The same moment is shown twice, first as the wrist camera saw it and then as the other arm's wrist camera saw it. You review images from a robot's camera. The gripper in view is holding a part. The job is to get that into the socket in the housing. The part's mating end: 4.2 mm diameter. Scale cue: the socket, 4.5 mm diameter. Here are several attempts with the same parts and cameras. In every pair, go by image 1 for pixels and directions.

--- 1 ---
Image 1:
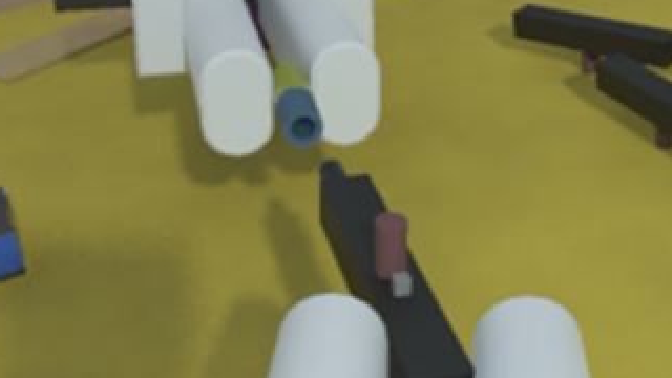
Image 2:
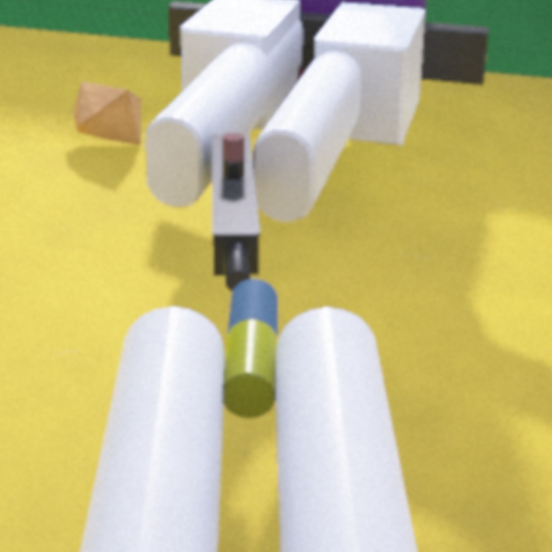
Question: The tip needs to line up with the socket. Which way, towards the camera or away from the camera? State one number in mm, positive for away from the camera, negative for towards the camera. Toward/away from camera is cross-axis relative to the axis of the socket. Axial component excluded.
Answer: -4.0
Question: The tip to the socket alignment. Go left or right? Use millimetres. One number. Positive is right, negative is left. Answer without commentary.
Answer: -2.1
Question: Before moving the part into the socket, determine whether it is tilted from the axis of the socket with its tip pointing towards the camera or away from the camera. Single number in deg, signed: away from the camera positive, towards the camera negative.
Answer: -4
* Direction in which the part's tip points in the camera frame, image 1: [-0.31, -0.37, 0.88]

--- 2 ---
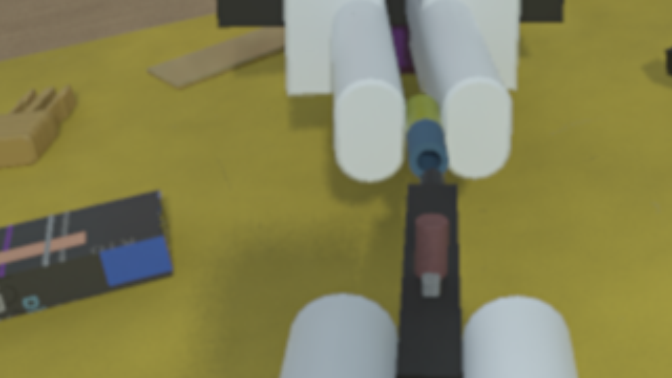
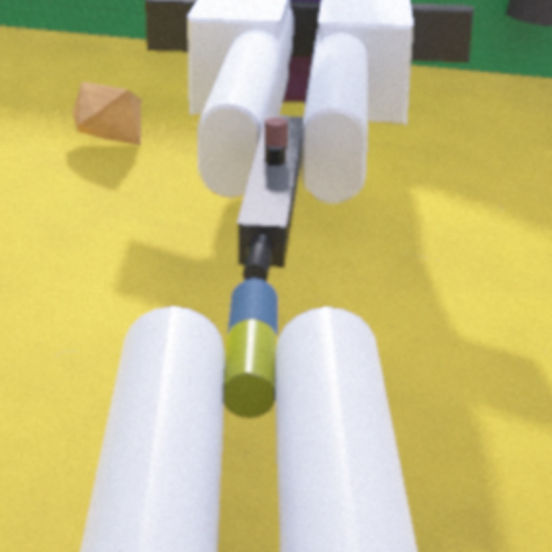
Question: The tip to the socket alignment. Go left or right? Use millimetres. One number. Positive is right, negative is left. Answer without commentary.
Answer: -0.1
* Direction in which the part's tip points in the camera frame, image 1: [0.00, -0.33, 0.95]

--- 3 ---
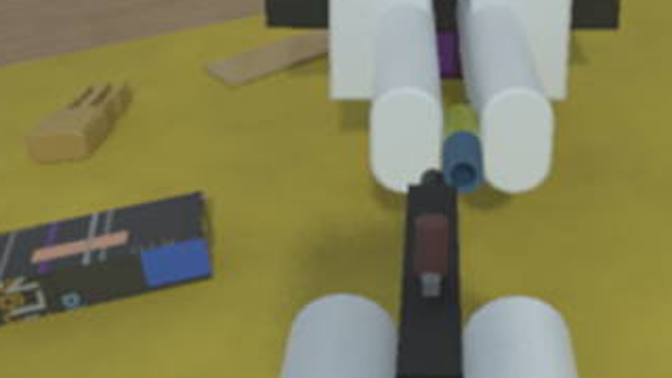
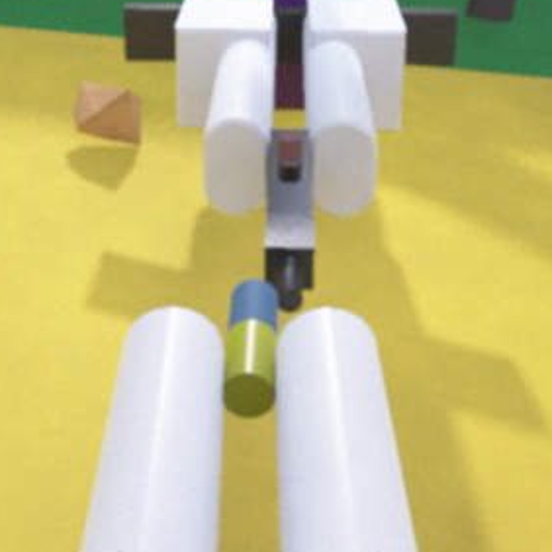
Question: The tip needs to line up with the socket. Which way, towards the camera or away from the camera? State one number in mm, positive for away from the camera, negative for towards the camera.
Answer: -0.4
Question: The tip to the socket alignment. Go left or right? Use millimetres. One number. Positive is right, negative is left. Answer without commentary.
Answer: 5.3
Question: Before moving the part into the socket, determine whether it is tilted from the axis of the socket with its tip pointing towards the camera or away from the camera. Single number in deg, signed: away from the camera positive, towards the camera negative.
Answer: 0
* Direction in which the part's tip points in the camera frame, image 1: [0.00, -0.33, 0.95]

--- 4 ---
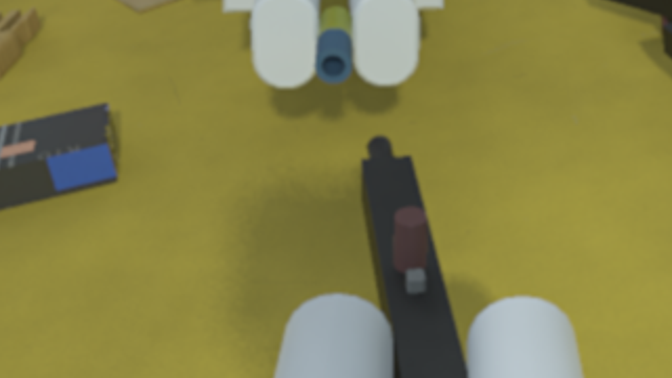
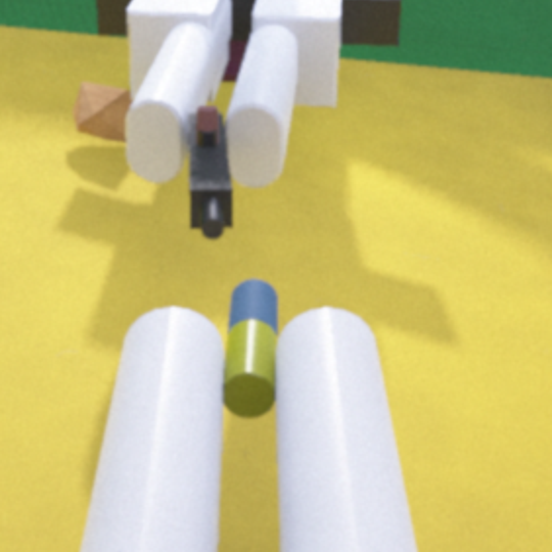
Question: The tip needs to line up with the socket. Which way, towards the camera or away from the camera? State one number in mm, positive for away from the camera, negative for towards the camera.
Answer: -2.6
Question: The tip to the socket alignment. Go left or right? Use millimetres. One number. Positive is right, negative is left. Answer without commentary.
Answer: -8.5
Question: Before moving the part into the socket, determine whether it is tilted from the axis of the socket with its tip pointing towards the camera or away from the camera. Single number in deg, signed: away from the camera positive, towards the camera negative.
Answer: -4
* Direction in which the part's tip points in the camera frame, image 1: [-0.16, -0.44, 0.88]

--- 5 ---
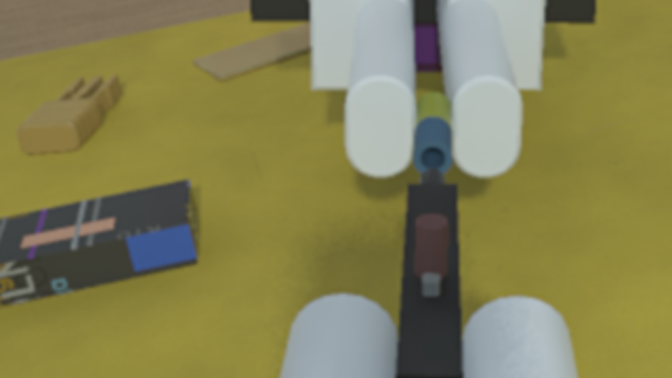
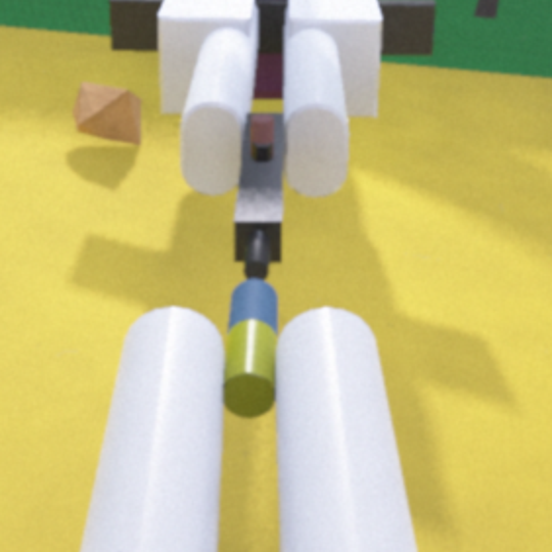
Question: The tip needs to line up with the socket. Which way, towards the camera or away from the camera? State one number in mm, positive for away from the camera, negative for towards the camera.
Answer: 0.0
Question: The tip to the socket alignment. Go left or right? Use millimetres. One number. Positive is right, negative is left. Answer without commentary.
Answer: 0.0
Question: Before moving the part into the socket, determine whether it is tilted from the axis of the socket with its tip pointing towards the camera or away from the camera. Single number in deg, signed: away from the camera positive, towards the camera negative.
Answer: 0
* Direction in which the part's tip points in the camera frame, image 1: [0.00, -0.33, 0.95]

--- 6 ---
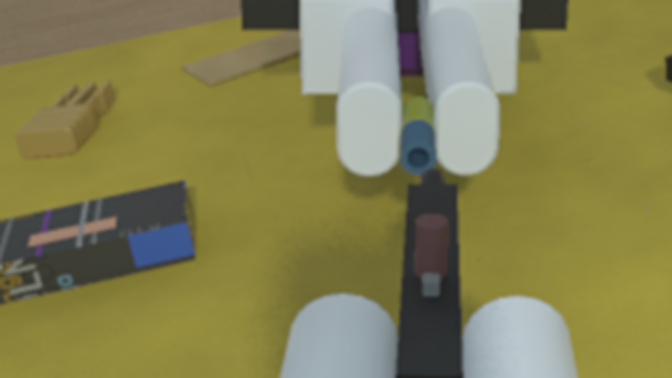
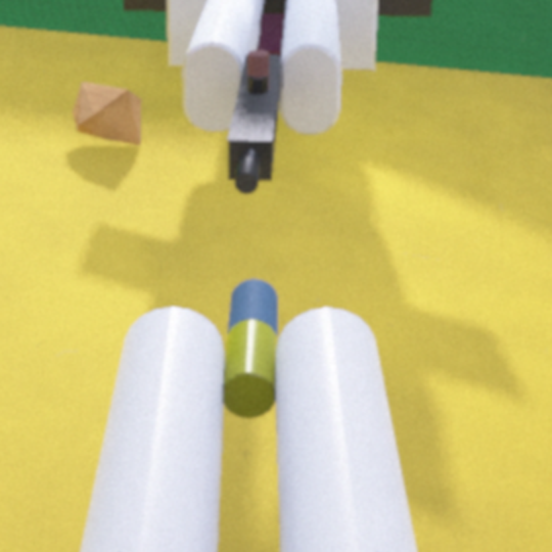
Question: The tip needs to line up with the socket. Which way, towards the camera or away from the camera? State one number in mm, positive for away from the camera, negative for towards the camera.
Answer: 7.6
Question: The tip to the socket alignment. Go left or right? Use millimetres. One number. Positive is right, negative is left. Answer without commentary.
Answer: -2.5
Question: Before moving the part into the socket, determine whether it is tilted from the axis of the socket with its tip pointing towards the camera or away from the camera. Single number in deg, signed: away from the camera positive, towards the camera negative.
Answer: 0
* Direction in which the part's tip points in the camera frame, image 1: [0.00, -0.33, 0.95]
